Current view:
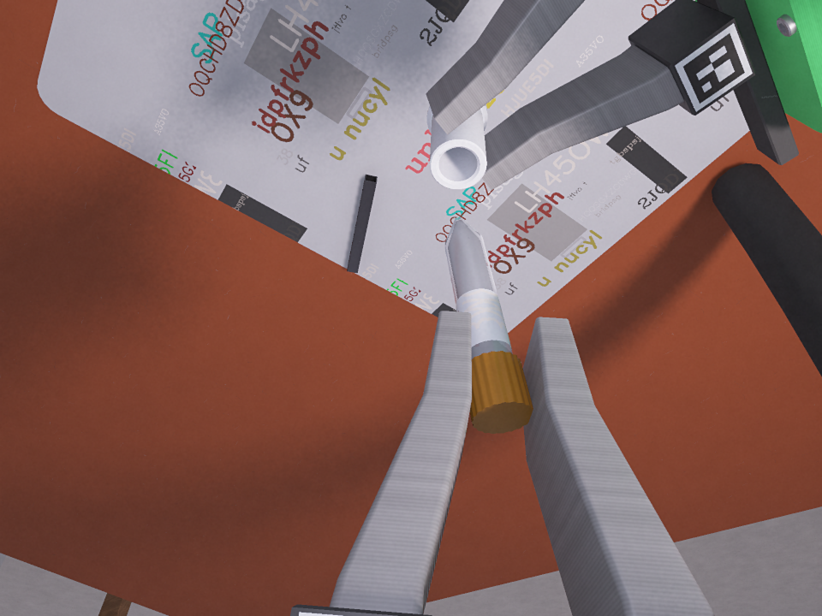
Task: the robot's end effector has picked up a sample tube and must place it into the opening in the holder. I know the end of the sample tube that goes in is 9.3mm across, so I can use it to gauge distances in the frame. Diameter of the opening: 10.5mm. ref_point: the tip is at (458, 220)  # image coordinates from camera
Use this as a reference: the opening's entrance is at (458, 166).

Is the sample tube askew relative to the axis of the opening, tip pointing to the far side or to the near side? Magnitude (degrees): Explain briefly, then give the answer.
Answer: Tip at (458, 220)
50 mm back along its center line: (497, 393)
If it were straight, that would be at (461, 382)
The difference has a component of 13.6 px to the far side
At about 3.22 px/mm, that's 13.6 / 3.22 = 4.2 mm
Its rear end leans asin(4.2 / 50) = 5° that way, so its tip points to the near side
So: Near side, 5°
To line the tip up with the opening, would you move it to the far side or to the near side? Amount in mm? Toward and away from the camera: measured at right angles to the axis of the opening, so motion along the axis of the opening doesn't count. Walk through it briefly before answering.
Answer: Tip at (458, 220), opening at (458, 166)
Gap along the axis ≈ 21.1 mm
Pushed straight in, it lands at (457, 174)
Its miss has a component of 8.4 px to the far side
Scale that way ≈ 3.23 px/mm
Offset = 8.4 / 3.23 = 2.6 mm
So: Near side, 2.6 mm
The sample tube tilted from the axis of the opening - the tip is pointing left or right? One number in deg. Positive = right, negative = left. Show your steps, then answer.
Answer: Tip at (458, 220)
50 mm back along its center line: (497, 393)
If it were straight, that would be at (461, 382)
The difference has a component of 36.4 px right
At about 5.36 px/mm, that's 36.4 / 5.36 = 6.8 mm
Its rear end leans asin(6.8 / 50) = 8° that way, so its tip points left
So: -8
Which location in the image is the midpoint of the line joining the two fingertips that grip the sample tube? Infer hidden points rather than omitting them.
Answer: (496, 349)
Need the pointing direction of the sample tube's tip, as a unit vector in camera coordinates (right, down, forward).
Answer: [-0.09, -0.76, 0.64]
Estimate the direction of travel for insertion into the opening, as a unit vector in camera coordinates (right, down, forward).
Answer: [0.05, -0.71, 0.70]
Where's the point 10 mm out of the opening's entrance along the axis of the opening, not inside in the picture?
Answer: (458, 186)
